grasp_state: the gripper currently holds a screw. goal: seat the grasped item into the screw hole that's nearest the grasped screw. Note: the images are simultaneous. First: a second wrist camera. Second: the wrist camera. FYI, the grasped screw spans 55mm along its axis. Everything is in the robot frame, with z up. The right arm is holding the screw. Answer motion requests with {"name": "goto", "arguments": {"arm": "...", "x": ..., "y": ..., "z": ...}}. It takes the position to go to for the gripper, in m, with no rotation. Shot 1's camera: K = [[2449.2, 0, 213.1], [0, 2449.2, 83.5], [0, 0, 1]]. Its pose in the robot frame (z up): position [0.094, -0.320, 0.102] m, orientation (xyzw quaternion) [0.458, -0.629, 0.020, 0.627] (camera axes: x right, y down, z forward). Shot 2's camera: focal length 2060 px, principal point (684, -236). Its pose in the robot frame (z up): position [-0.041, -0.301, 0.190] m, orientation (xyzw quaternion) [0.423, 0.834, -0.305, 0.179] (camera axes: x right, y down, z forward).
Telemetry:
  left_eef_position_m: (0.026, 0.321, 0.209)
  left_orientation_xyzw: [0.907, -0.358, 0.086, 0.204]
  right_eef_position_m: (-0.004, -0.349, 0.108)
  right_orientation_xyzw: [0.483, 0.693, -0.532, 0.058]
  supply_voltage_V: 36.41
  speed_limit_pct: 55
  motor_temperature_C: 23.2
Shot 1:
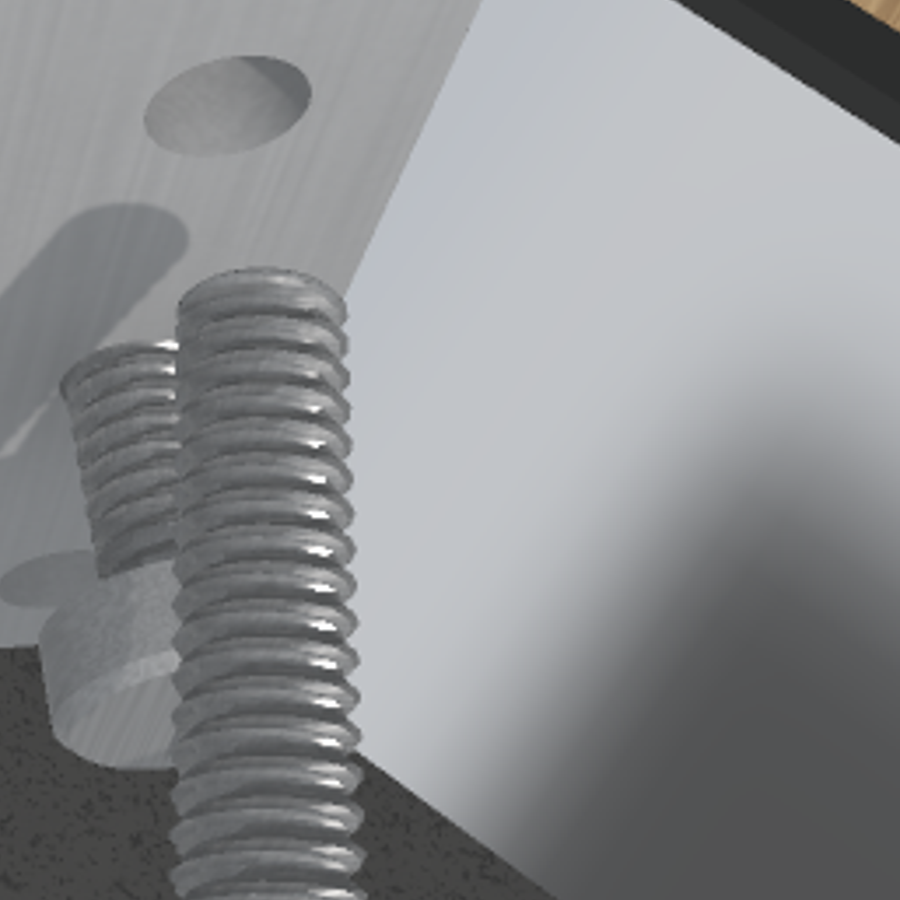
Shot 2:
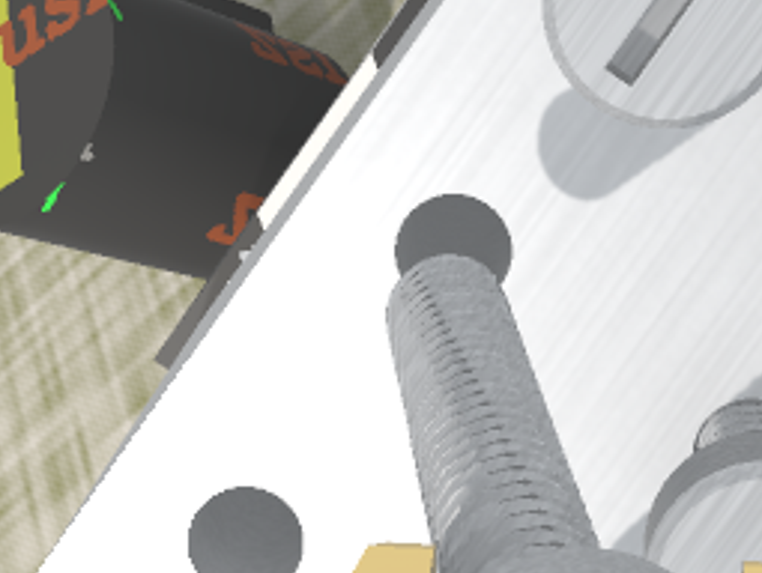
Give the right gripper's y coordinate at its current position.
-0.349
